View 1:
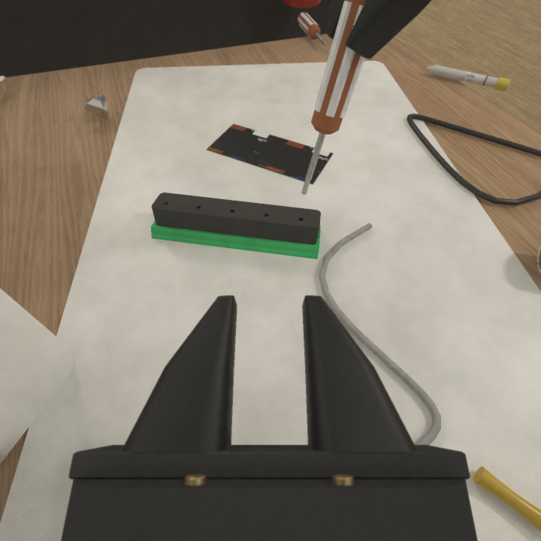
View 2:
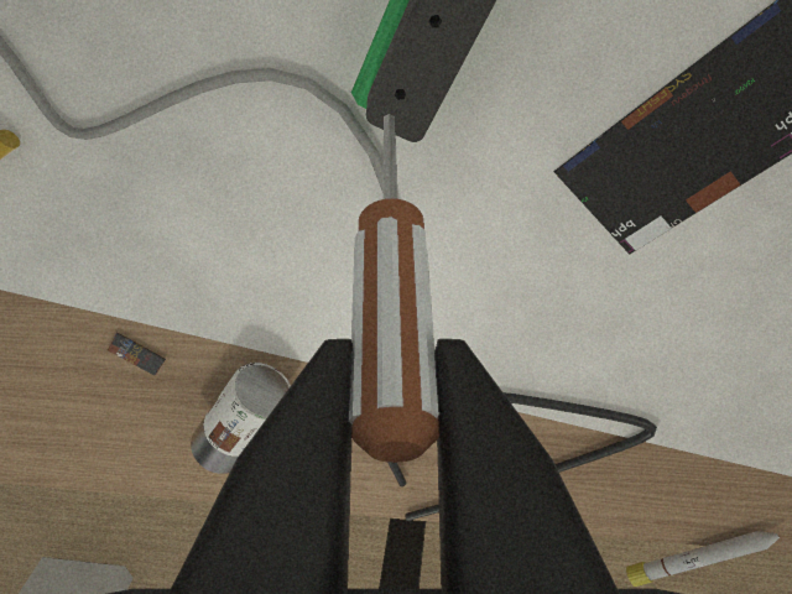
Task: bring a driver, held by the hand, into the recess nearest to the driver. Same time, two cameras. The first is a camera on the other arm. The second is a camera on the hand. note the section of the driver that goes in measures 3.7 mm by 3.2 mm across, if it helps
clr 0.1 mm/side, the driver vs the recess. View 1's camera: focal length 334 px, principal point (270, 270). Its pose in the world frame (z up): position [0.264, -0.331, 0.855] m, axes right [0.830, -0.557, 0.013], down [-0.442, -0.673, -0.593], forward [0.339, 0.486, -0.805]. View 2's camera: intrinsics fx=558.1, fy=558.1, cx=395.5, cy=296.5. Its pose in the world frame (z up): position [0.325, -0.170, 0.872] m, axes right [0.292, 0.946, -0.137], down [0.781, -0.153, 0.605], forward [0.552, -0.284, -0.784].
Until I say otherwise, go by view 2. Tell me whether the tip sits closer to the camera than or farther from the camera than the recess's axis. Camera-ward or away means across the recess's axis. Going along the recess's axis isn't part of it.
Closer
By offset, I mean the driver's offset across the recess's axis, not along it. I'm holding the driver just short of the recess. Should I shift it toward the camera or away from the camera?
I should shift it away from the camera.
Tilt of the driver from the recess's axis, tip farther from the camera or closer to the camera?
Closer
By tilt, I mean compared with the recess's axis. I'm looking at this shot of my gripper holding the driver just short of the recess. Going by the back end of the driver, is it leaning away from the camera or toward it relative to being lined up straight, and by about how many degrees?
Away from the camera, 11°
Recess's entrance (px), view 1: (300, 219)
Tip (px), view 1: (303, 193)
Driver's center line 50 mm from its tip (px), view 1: (330, 109)
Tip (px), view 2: (388, 119)
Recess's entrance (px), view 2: (400, 94)
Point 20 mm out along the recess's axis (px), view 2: (400, 121)
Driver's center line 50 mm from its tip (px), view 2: (391, 248)
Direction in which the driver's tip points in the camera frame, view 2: [-0.02, -0.79, 0.61]
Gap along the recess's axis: 22.5 mm
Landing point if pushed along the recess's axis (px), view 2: (389, 89)
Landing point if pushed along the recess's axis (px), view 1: (300, 222)
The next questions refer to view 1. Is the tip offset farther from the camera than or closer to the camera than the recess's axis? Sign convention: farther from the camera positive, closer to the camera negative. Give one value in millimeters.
-3.8
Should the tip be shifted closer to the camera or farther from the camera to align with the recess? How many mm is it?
Farther, 3.8 mm
